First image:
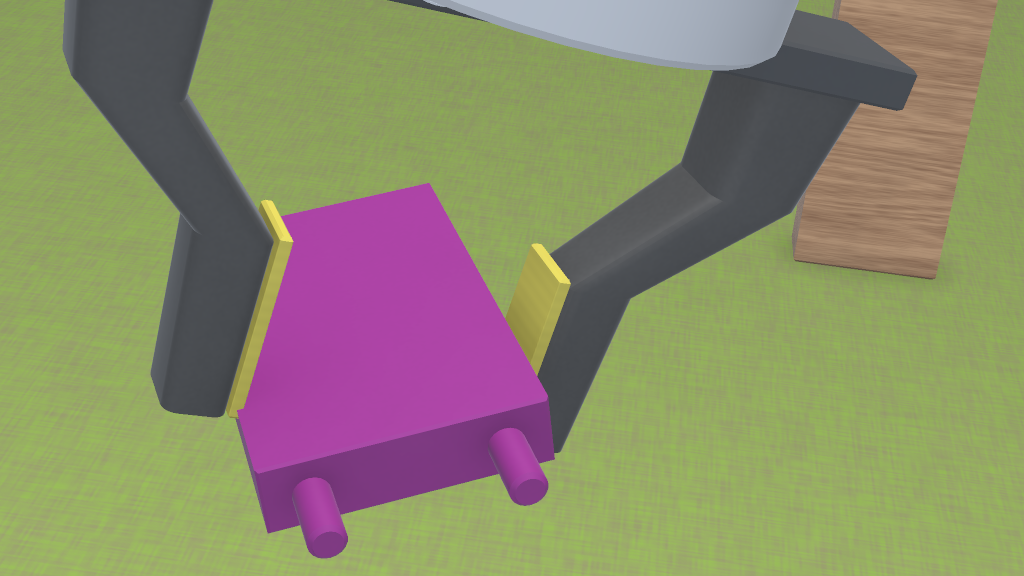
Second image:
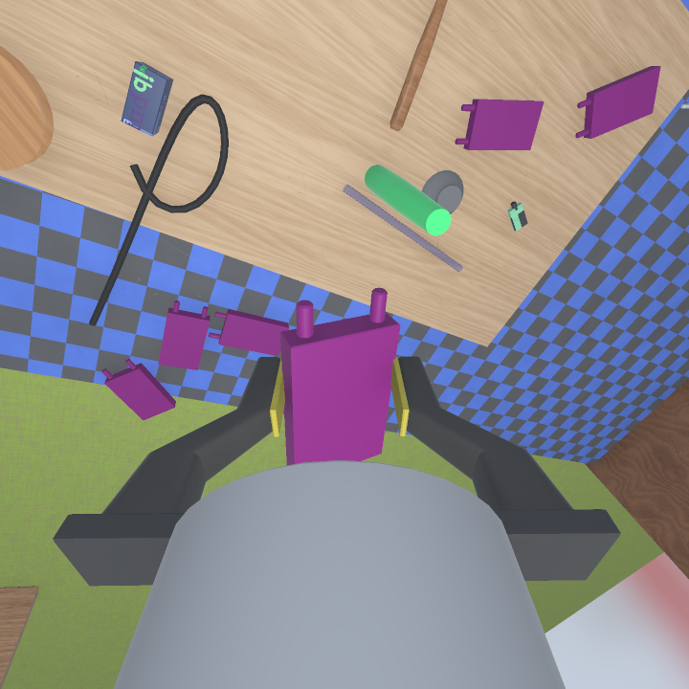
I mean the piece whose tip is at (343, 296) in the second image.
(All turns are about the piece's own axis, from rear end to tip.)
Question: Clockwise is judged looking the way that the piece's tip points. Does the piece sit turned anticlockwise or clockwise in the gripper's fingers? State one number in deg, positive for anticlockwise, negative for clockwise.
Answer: -25
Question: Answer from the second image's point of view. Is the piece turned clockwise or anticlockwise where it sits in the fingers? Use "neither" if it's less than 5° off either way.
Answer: anticlockwise
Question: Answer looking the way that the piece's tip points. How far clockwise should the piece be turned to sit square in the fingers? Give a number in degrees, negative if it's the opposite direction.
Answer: -25
